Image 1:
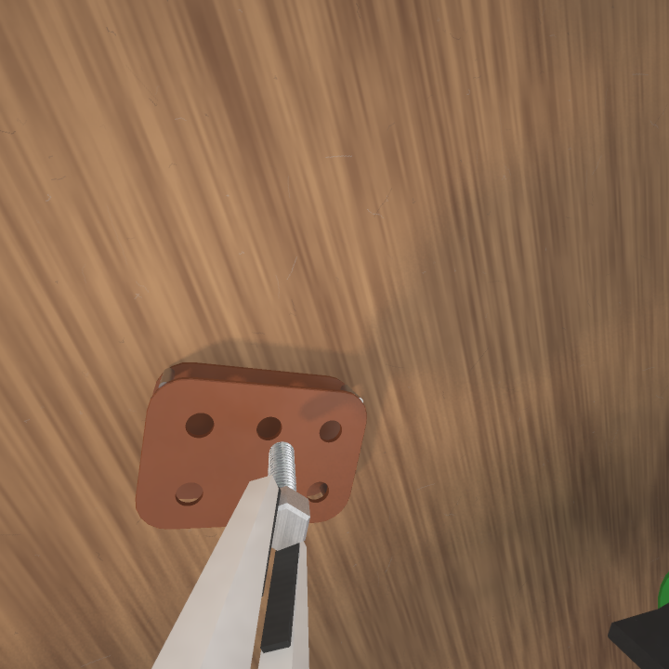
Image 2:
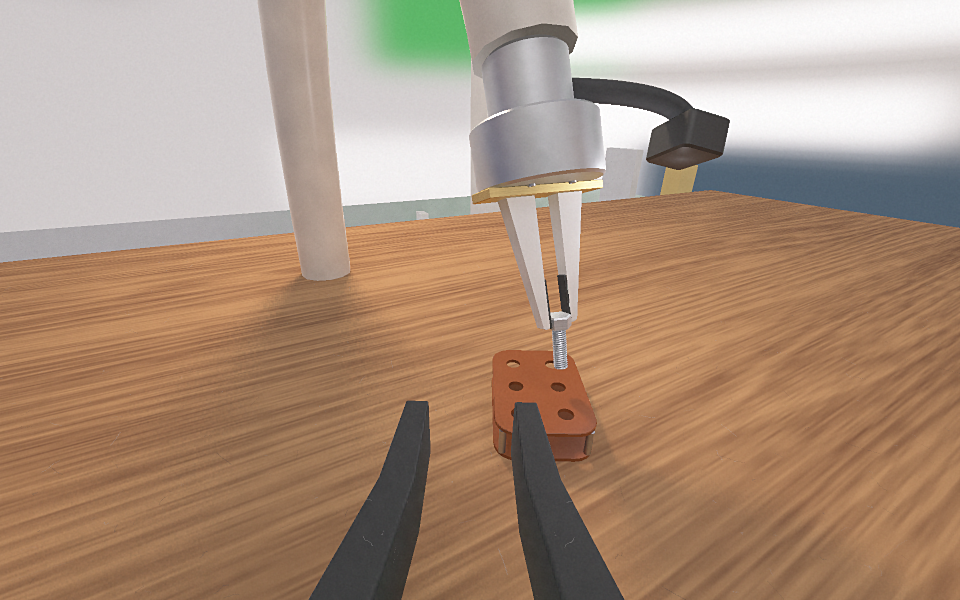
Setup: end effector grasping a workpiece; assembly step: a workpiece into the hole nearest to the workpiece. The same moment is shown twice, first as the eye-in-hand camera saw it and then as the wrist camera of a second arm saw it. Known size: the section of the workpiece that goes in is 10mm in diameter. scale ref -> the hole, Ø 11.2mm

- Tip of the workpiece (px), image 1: (281, 451)
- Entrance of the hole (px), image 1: (269, 428)
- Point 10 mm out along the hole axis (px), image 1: (273, 439)
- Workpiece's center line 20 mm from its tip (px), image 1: (281, 485)
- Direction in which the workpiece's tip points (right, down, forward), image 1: [-0.14, -0.30, 0.94]
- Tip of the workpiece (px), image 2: (560, 366)
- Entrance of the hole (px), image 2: (558, 386)
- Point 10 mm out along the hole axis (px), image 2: (559, 375)
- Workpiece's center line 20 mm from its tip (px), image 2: (559, 341)
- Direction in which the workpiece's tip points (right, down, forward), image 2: [0.10, 0.96, 0.27]
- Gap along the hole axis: 19 mm
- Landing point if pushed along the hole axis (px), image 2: (557, 388)
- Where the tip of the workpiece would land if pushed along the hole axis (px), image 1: (273, 430)
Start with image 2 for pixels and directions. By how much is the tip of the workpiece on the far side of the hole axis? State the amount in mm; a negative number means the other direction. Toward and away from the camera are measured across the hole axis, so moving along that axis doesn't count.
-2
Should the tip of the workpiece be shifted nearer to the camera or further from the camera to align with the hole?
Further
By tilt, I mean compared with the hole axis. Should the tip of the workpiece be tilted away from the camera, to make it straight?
Yes
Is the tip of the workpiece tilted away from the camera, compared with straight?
No
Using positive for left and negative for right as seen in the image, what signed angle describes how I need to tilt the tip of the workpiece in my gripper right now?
9°
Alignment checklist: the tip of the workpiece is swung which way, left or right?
right
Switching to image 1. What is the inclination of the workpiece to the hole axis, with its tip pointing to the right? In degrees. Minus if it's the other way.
12
